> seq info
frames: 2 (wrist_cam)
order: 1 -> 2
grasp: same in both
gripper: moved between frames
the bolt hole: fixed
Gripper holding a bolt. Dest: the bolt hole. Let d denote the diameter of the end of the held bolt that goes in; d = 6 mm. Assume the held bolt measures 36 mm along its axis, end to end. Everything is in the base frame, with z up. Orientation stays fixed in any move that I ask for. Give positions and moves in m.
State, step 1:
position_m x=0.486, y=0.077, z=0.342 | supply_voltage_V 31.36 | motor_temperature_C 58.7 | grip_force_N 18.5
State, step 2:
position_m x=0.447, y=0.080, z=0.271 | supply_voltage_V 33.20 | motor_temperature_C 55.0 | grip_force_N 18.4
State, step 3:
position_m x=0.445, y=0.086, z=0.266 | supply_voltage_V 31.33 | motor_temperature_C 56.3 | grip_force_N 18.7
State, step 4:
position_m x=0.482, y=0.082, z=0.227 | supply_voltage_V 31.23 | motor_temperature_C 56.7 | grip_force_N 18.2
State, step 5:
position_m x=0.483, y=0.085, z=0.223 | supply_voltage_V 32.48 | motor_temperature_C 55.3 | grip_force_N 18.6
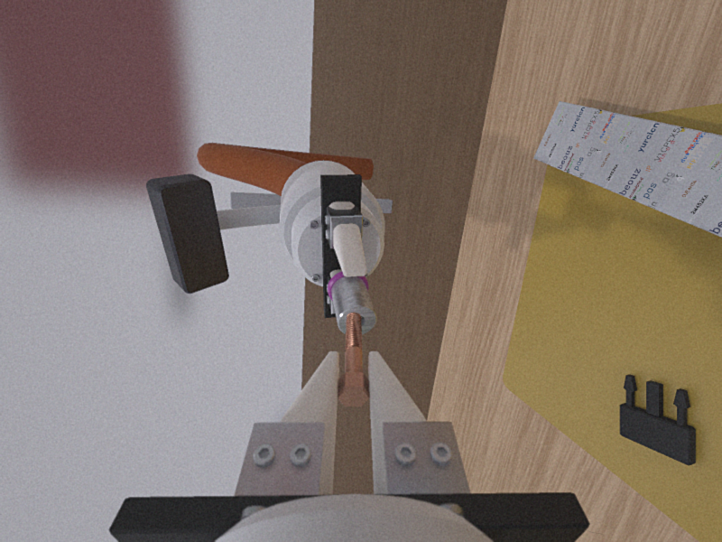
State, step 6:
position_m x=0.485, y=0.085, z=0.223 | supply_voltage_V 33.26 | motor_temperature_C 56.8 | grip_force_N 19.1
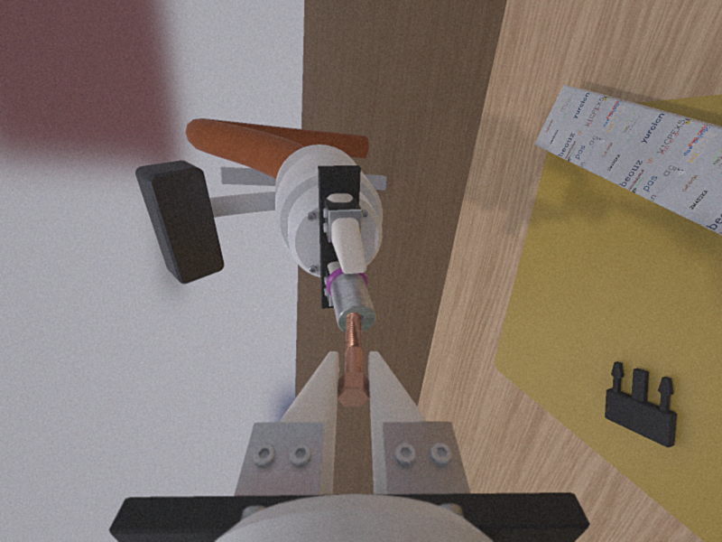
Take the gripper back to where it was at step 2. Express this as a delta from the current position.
x=-0.038, y=-0.005, z=0.048
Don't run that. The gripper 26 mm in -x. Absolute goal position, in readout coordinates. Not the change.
x=0.459, y=0.085, z=0.223
